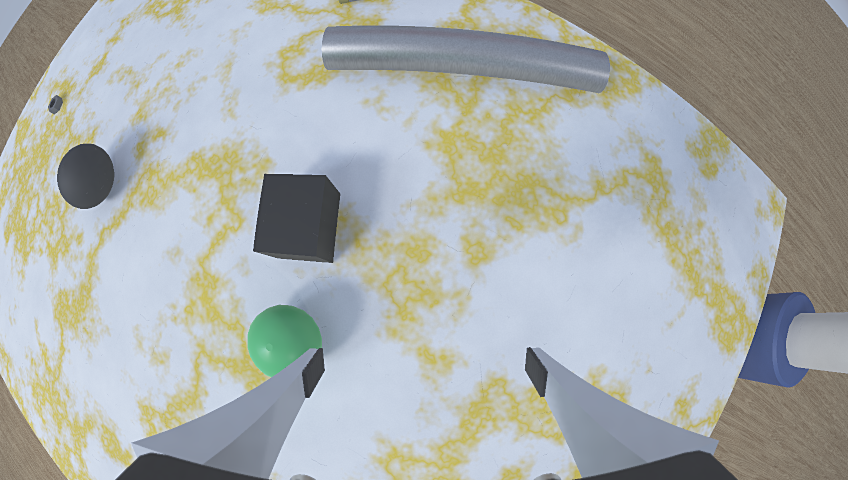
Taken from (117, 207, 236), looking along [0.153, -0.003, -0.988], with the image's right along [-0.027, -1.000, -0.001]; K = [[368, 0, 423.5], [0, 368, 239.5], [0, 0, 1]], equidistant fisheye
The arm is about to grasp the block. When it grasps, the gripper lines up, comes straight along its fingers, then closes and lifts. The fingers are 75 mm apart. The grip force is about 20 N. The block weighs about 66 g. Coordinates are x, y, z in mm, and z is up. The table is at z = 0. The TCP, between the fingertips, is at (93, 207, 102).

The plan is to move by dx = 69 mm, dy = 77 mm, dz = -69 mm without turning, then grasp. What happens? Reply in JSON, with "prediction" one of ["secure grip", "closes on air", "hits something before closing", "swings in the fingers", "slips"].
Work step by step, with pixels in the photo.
Open fingertips: (237, 222) and (353, 220)
Their height above the table: 32 mm
Way in: clear.
The fingers overlap it by 8 mm from their tips.
Width at the pads: 40 mm
Once gripped, the pads press on it head-on.
Weight: about 66 g
Center of mass: (299, 220)
The pads can hold that.
Answer: {"prediction": "secure grip"}

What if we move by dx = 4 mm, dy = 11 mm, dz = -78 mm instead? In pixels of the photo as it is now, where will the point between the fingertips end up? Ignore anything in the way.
(405, 330)

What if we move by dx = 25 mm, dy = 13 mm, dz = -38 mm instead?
(396, 295)
